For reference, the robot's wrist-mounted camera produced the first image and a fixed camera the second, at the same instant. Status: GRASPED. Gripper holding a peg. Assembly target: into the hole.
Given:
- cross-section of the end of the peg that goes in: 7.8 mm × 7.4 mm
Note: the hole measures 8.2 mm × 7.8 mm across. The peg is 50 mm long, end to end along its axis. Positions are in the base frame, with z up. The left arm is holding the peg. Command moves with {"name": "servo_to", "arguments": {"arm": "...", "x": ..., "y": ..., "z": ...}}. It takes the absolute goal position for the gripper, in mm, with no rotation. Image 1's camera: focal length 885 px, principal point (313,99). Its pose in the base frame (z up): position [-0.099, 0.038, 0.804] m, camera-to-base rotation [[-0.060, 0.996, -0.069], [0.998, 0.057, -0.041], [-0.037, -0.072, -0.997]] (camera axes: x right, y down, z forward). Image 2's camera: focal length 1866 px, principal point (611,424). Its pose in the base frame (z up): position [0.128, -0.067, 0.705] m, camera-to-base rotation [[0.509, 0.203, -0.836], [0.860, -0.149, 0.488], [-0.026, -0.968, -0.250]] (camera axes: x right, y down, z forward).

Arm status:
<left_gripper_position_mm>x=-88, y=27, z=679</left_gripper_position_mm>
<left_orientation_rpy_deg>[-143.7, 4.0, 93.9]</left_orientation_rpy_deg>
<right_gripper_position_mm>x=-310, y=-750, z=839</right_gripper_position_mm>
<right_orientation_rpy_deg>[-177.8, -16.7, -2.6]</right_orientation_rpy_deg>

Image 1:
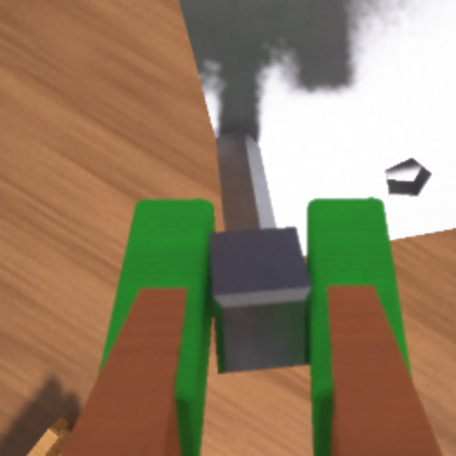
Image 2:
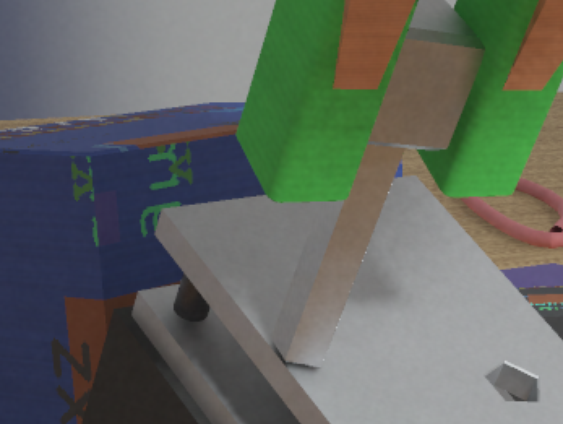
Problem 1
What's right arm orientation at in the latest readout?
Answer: [-177.8, -16.7, -2.6]
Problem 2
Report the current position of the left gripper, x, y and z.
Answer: x=-88, y=27, z=679
